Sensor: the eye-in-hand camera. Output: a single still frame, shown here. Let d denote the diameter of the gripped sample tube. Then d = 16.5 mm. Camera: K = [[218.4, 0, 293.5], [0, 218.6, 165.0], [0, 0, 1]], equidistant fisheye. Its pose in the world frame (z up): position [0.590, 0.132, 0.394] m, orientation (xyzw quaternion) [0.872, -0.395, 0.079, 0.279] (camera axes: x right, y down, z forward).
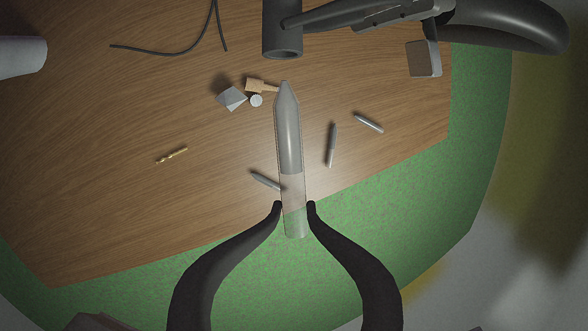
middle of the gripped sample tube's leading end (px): (284, 80)
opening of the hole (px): (282, 55)
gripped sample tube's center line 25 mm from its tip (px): (287, 121)
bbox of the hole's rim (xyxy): [267, 51, 296, 58]
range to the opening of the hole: 14.0 cm
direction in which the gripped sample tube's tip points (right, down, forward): [-0.07, -0.97, -0.24]
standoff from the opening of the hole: 16.5 mm
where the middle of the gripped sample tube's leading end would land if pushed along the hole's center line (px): (284, 54)

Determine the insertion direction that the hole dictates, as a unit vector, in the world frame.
[0.72, 0.66, -0.21]

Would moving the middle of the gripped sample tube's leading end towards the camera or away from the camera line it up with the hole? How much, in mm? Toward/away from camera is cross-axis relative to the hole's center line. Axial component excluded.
Can't tell exactly from this view: probably between 1.0 mm towards and 10.0 mm away. A closer look or another angle would help.

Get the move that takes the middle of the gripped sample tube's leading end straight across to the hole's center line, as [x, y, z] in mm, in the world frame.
[-0.6, 0.0, -2.1]

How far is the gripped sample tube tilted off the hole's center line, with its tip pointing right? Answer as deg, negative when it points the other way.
-3.7

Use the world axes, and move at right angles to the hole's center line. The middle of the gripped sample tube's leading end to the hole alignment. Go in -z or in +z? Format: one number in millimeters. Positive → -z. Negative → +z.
2.1
